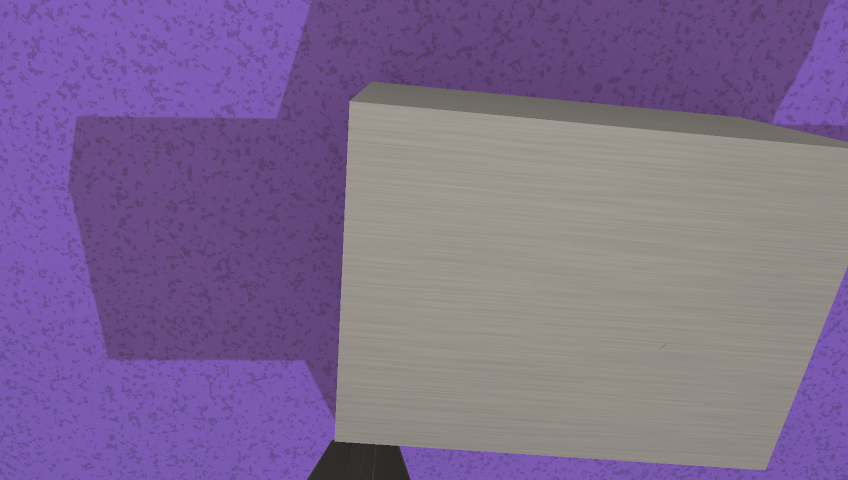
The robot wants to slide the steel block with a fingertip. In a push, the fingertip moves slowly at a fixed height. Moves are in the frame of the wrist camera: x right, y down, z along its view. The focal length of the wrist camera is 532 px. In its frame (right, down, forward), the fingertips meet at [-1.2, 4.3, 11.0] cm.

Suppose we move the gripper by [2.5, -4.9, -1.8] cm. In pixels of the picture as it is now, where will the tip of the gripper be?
[496, 205]

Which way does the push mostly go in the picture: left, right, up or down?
up

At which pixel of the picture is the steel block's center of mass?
[556, 263]

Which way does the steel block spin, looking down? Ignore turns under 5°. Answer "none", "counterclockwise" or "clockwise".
clockwise
